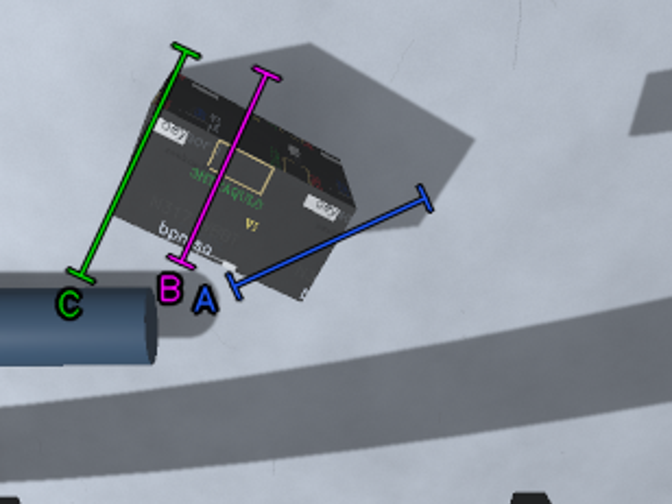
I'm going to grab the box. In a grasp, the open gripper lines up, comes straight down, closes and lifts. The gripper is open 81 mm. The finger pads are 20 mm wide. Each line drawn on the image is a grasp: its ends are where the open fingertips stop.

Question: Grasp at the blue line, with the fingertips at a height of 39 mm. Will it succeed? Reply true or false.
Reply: false
